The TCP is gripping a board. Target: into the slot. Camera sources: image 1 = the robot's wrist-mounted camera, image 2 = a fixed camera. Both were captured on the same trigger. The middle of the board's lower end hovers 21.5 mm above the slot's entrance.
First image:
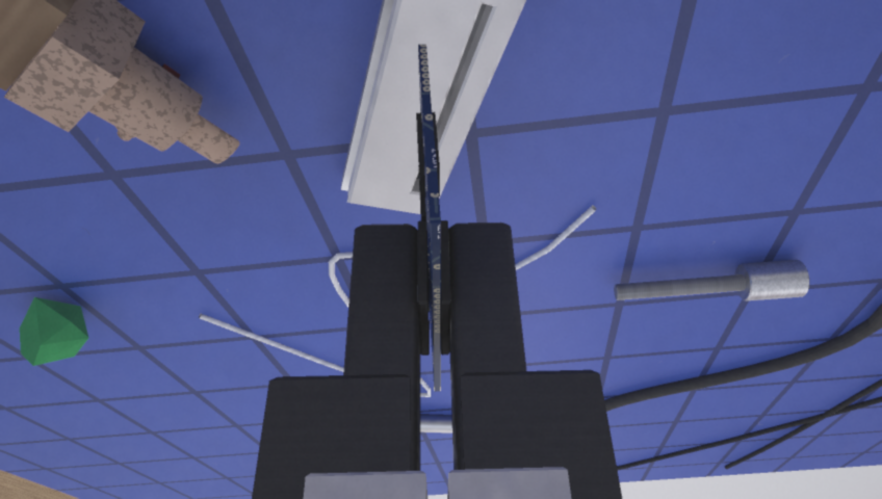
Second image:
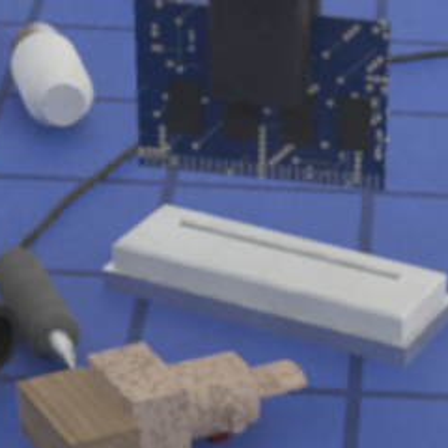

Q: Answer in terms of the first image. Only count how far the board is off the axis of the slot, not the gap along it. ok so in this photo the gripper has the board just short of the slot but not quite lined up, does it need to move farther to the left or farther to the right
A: farther to the right
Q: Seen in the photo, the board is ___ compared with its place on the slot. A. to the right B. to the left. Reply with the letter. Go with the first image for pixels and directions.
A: B
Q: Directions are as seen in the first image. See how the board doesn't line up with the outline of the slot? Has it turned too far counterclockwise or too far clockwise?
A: counterclockwise
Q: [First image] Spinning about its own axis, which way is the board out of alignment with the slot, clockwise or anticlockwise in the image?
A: It's out anticlockwise.
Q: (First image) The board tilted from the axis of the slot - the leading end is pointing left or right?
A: Left
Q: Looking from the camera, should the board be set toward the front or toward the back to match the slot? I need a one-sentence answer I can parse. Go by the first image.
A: It should be set toward the back.
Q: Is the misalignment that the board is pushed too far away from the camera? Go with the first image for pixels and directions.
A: No
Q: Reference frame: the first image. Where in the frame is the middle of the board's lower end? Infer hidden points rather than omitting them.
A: [425, 161]
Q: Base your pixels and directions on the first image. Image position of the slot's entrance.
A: [445, 114]
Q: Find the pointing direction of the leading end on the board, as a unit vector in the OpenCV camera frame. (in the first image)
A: [-0.07, -0.81, 0.58]
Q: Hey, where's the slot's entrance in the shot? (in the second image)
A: [286, 248]
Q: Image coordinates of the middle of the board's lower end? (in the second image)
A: [261, 177]
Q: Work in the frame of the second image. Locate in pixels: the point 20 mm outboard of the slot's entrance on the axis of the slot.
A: [286, 176]
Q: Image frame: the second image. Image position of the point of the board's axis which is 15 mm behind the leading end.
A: [261, 119]
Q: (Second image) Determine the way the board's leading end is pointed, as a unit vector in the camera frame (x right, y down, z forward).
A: [-0.05, 0.82, 0.58]
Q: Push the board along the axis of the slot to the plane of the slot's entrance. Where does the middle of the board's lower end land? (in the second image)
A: [262, 255]
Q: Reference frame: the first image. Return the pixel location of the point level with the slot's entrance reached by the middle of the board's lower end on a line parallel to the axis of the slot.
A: [424, 99]
